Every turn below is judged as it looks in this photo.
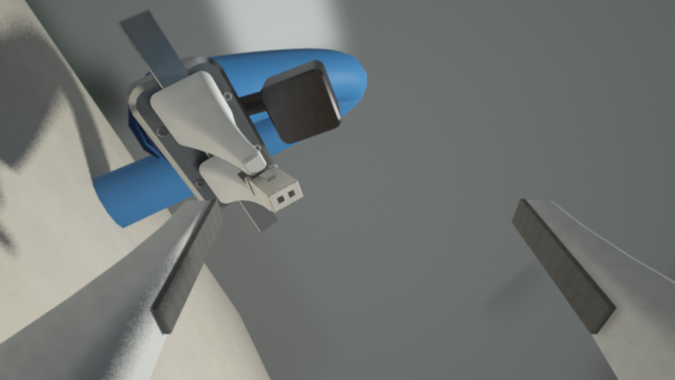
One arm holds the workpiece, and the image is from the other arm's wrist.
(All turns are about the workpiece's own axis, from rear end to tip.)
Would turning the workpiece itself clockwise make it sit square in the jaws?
No

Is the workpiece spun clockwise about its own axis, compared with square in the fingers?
Yes
